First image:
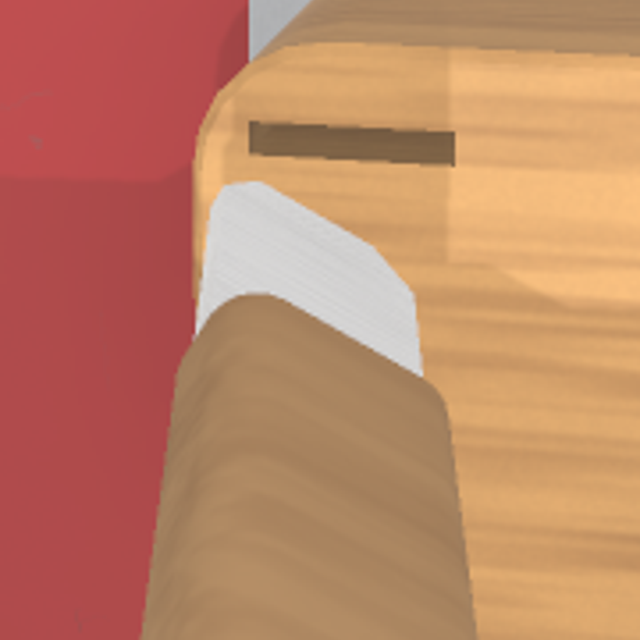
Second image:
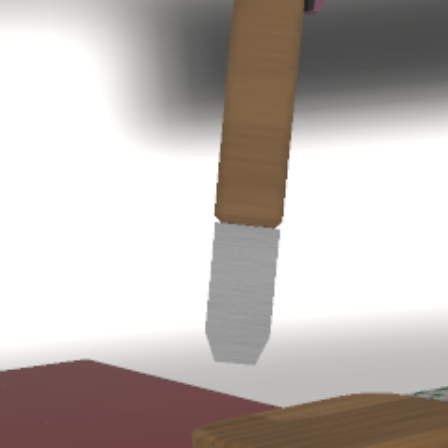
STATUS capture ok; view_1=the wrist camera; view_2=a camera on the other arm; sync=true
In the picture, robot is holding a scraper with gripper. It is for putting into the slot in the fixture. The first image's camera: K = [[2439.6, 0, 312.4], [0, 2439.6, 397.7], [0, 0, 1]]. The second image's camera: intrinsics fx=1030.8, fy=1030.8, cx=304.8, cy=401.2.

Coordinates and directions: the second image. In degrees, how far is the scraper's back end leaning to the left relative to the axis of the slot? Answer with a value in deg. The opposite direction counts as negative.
-11

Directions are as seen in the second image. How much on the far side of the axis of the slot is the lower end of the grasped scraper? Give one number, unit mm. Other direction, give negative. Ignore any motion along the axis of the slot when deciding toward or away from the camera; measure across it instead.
-1.9

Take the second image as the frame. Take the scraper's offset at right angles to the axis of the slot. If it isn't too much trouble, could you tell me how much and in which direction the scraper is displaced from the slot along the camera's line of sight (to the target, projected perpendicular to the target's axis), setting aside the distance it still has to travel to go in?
1.9 mm toward the camera

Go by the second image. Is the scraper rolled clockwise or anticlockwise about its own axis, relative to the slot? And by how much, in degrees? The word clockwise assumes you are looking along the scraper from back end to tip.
31 degrees clockwise

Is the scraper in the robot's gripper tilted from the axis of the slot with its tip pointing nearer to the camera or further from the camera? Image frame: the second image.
nearer
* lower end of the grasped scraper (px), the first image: (312, 218)
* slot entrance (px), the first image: (351, 143)
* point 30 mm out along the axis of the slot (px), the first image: (280, 239)
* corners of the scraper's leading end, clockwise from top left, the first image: (259, 180), (372, 246), (365, 256), (252, 191)
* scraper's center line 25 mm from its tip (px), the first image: (312, 327)
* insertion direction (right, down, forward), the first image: [0.20, -0.34, 0.92]
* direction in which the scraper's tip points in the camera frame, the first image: [0.00, -0.39, 0.92]
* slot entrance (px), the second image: (236, 422)
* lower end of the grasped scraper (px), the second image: (234, 363)
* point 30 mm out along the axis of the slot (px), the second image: (226, 315)
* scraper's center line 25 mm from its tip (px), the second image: (243, 271)
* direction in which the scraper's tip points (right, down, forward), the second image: [-0.10, 0.99, 0.09]
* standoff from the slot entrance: 16.9 mm
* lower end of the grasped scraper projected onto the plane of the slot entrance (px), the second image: (240, 423)
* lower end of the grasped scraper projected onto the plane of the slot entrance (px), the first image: (350, 166)

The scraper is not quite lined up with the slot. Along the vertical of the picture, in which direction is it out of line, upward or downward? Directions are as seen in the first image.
Downward

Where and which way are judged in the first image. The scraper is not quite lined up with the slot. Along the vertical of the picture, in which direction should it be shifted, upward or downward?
Upward
